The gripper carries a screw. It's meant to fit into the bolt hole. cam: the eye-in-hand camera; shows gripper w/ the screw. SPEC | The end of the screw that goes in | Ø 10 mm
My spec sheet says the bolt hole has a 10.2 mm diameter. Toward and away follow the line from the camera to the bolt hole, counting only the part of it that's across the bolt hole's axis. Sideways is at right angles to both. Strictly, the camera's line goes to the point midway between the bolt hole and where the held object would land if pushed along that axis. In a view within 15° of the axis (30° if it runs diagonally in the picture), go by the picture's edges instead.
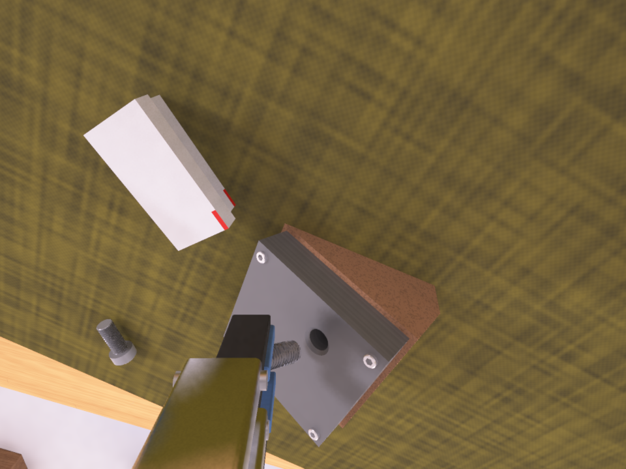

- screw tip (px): (292, 351)
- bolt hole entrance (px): (316, 341)
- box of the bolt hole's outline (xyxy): [307, 330, 325, 352]
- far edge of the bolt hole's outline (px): (310, 345)
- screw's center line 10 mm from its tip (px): (277, 355)
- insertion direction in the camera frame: [0.61, -0.24, 0.75]
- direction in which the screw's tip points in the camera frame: [0.56, 0.12, 0.82]
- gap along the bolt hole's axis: 9 mm
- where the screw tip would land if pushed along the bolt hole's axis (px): (305, 341)
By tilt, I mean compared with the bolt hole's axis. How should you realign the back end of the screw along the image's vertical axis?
Tilt it down
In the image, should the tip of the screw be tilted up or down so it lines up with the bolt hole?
up
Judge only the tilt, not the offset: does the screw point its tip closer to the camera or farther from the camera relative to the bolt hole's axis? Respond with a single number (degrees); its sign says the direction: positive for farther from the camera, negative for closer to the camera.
+17
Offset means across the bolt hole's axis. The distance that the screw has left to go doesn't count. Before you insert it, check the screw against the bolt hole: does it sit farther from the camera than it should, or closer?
Farther
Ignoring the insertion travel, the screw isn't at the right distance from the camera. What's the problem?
It's too far from the camera.
